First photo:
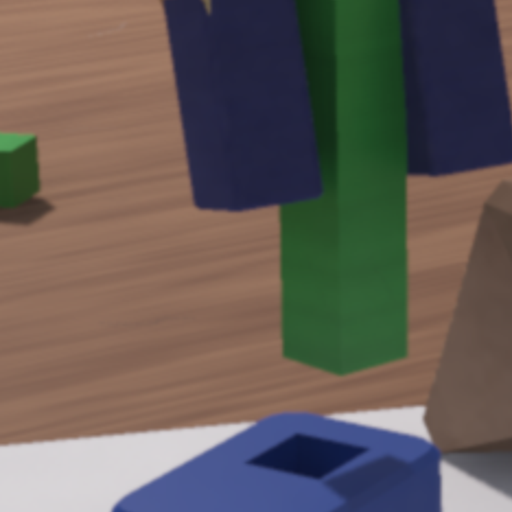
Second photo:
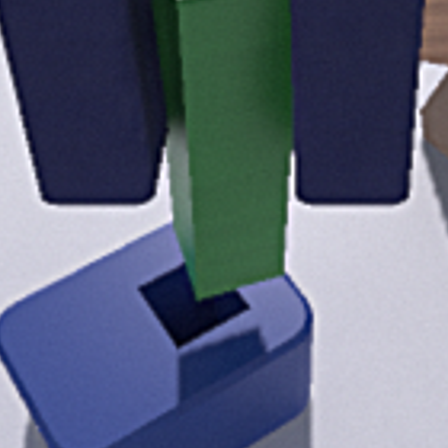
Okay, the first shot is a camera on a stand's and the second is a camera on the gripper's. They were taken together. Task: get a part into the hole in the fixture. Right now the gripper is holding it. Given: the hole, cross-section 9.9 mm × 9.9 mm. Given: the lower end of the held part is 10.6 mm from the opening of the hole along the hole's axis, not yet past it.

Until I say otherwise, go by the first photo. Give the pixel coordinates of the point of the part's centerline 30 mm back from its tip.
(341, 84)
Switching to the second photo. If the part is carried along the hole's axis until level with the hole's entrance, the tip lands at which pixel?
(232, 300)
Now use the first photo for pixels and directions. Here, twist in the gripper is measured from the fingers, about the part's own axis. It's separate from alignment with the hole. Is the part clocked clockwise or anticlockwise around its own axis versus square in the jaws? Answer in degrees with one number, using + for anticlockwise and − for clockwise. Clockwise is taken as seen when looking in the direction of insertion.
20
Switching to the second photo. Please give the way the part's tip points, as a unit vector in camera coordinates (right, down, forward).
[-0.07, 0.59, 0.80]
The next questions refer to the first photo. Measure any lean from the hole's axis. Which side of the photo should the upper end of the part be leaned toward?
The left.
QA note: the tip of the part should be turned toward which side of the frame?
Right
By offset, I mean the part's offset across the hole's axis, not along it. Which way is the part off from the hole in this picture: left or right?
right
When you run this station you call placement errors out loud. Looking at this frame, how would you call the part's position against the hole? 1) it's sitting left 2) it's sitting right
2
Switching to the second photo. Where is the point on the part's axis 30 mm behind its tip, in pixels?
(224, 49)
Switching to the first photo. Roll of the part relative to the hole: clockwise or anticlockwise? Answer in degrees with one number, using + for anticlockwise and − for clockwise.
-14
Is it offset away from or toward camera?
Away
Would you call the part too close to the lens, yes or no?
No
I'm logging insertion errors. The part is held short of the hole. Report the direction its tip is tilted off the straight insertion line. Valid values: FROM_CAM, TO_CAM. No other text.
TO_CAM
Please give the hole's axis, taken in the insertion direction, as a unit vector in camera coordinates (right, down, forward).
[0.02, 0.97, 0.25]
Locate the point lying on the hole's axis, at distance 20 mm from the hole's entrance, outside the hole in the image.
(299, 279)
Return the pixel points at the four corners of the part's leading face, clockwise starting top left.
(282, 357), (349, 338), (408, 357), (341, 376)
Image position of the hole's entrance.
(307, 455)
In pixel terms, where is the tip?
(345, 357)
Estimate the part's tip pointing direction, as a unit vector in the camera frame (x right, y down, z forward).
[0.00, 0.98, 0.21]
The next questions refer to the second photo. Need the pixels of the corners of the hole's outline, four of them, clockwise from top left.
(136, 287), (208, 249), (251, 308), (177, 349)
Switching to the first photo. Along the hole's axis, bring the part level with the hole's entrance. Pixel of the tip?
(349, 449)
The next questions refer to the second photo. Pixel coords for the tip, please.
(228, 252)
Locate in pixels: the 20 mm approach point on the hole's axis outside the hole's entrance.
(177, 198)
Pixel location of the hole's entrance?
(193, 298)
